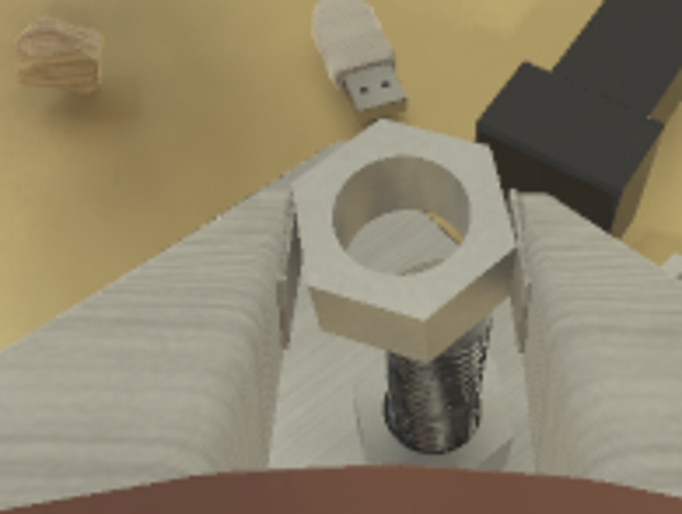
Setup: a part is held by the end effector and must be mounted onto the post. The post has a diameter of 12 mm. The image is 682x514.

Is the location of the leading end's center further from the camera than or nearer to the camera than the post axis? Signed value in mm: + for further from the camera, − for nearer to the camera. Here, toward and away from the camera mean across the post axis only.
-0.8
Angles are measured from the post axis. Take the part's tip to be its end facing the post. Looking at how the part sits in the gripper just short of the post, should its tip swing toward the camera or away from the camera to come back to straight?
Its tip should swing 5° toward the camera.
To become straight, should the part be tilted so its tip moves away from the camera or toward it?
It should be tilted so its tip moves toward the camera.
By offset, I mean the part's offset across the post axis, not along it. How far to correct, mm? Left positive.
-3.6 mm
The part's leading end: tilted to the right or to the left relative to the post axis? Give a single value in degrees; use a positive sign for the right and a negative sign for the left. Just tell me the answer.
3
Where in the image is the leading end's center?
(407, 264)
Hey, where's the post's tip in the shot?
(439, 304)
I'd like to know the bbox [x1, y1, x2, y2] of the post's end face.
[387, 259, 492, 351]
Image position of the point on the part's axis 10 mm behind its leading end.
(401, 214)
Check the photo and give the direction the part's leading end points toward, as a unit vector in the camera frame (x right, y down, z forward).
[0.06, 0.50, 0.87]
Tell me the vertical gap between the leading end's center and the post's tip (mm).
9.1
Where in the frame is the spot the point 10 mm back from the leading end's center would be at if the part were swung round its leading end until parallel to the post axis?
(408, 207)
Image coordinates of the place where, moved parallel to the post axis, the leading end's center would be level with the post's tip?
(406, 309)
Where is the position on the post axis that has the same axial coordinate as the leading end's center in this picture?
(443, 259)
